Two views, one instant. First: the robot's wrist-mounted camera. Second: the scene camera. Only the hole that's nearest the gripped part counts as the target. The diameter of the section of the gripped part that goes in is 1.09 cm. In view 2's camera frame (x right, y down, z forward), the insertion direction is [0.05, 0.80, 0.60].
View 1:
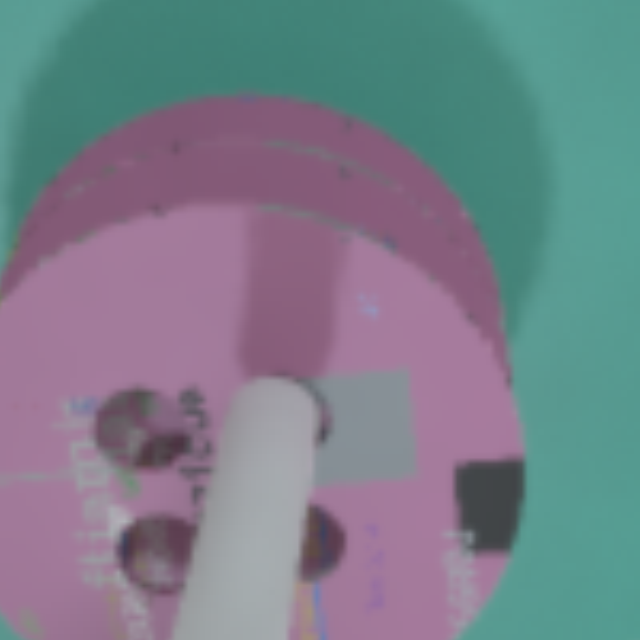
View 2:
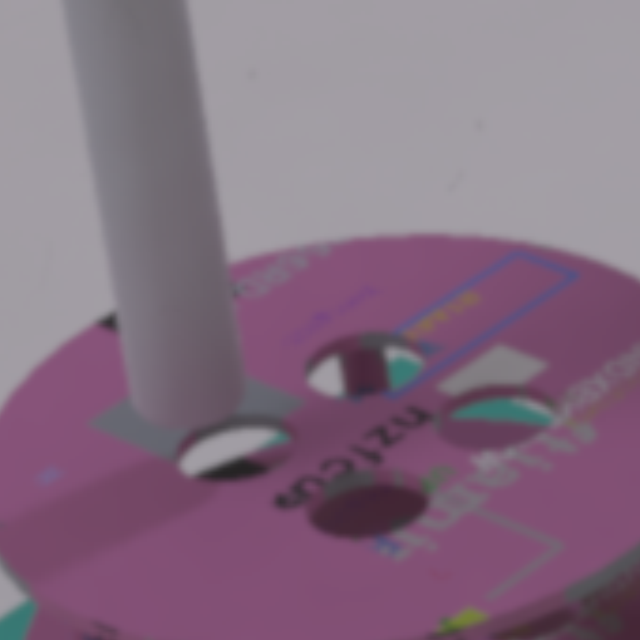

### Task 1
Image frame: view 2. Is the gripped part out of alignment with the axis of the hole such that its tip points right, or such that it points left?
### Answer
left
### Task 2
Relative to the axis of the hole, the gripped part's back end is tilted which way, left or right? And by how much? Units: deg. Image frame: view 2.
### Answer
right, 2 degrees
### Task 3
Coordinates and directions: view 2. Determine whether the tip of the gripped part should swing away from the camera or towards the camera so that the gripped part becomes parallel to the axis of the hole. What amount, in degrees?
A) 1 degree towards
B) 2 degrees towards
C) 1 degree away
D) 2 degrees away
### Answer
B
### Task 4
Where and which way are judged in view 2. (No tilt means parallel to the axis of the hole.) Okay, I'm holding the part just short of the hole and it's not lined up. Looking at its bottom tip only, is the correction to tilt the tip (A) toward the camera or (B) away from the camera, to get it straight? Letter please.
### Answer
A
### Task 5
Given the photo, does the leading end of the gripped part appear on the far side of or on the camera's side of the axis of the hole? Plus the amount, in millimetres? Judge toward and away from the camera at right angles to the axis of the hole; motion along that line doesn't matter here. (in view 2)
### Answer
camera's side, 3.0 mm
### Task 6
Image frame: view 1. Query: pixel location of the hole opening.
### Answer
(282, 419)
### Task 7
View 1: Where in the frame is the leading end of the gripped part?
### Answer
(273, 415)
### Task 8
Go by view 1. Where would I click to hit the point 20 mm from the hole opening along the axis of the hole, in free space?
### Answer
(276, 499)
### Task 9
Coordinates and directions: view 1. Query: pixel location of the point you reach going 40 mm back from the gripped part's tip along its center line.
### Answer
(238, 596)
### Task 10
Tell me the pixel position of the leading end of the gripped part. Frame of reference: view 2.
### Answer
(190, 399)
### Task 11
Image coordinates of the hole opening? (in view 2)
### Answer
(237, 447)
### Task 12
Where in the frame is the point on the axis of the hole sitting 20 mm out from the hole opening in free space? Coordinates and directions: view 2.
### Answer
(203, 269)
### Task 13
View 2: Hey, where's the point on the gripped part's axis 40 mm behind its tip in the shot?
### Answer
(129, 30)
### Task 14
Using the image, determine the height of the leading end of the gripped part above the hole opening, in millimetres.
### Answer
8.0 mm
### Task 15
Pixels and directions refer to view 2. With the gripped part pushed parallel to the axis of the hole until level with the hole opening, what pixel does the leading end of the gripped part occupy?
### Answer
(205, 470)
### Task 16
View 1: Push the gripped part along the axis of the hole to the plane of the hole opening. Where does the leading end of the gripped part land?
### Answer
(276, 386)
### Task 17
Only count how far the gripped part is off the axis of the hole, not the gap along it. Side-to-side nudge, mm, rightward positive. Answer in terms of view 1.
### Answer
1.1 mm
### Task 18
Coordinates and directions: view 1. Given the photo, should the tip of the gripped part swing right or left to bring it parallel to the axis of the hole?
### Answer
left
